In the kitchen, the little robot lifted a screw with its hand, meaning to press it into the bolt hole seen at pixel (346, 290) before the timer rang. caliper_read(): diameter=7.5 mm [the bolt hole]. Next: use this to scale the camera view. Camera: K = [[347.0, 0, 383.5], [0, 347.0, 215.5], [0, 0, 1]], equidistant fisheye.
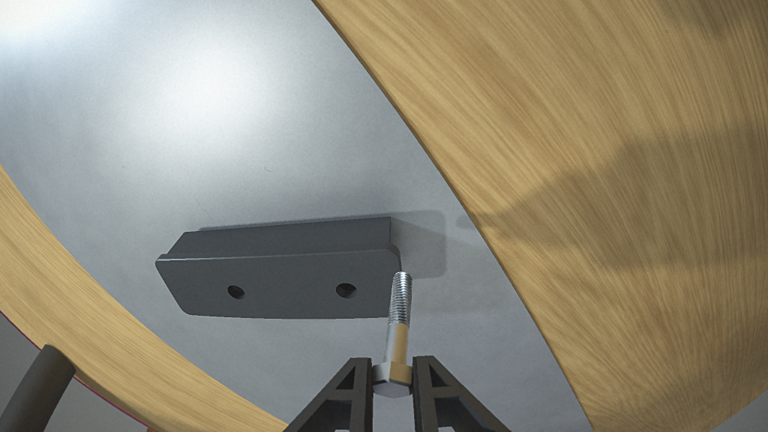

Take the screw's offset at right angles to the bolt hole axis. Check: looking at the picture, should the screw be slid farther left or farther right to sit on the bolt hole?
Farther left
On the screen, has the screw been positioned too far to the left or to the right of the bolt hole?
It has been positioned too far to the right.
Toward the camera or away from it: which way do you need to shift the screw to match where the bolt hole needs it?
Away
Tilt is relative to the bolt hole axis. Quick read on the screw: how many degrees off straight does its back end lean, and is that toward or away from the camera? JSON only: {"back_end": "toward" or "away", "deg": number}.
{"back_end": "away", "deg": 4}
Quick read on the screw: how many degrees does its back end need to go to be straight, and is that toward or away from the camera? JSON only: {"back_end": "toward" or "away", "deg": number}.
{"back_end": "toward", "deg": 4}
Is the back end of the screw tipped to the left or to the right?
left
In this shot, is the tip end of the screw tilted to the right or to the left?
It's tilted to the right.
